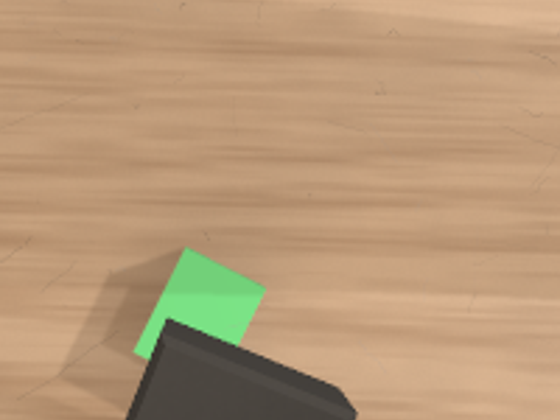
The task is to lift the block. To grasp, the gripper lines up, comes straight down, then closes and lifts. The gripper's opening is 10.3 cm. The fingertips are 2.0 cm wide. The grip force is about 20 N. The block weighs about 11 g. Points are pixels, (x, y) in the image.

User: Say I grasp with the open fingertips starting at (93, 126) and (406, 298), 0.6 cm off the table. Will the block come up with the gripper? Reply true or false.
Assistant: false
